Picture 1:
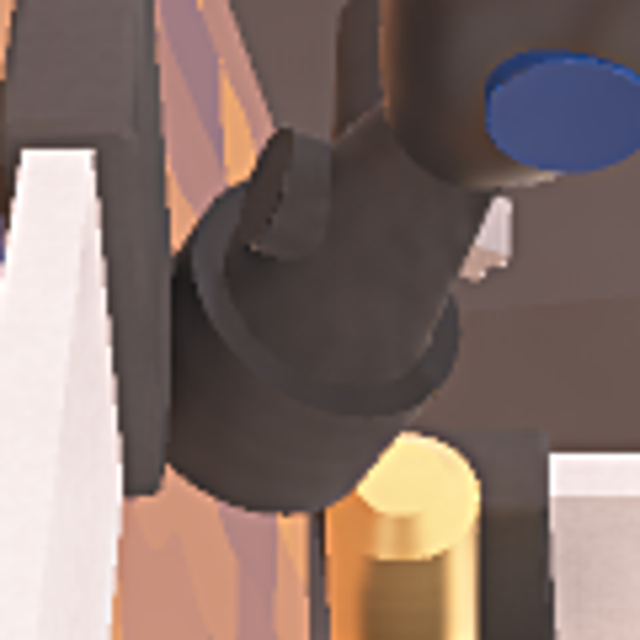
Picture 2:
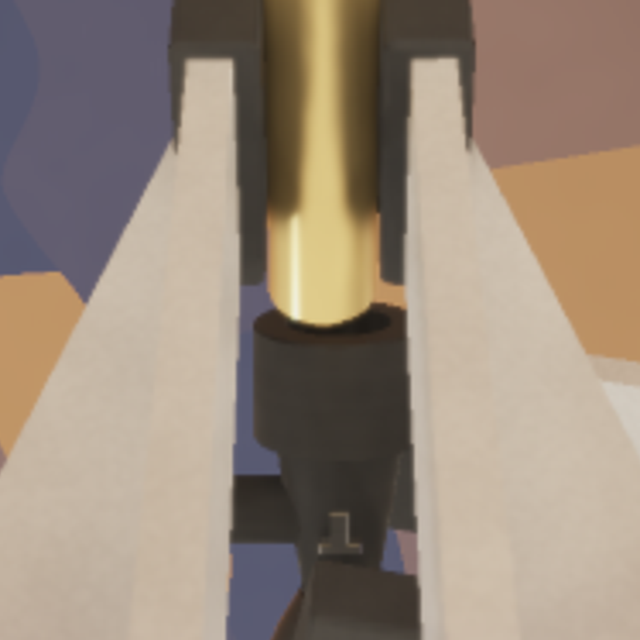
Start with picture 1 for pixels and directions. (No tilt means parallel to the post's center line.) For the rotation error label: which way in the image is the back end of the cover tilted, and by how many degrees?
Right, 26°
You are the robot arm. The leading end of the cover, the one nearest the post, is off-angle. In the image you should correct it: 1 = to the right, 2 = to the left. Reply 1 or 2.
1
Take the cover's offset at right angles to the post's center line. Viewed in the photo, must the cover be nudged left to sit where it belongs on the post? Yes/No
No
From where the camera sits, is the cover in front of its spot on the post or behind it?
in front
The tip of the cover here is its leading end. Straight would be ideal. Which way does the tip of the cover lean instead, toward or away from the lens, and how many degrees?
Away from the lens, 3°
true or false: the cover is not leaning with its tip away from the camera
false
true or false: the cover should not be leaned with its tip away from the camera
true
